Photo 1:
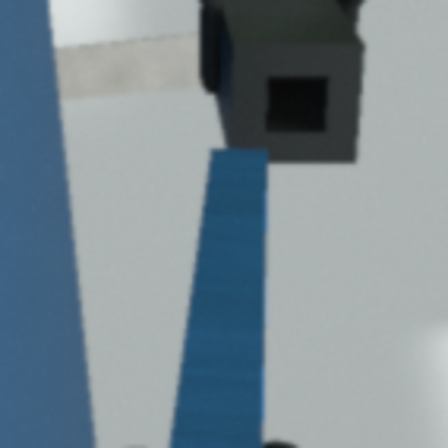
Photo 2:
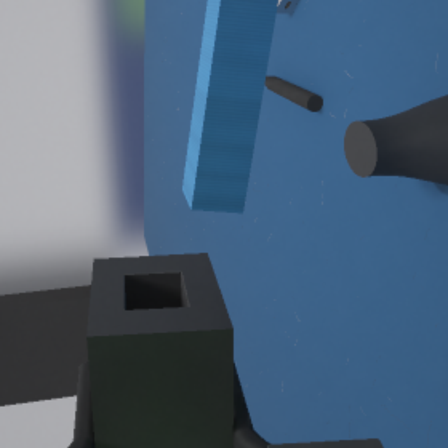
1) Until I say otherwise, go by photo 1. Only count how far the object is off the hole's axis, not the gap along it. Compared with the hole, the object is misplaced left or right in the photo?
Left
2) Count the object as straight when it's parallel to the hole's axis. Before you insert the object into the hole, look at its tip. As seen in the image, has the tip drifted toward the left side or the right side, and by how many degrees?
The right side, 8 degrees
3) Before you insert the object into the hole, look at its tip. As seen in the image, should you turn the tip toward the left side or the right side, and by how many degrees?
The left side, 8 degrees
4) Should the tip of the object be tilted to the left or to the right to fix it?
The tip should be tilted to the left.
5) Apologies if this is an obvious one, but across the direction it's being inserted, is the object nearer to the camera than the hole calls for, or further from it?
further
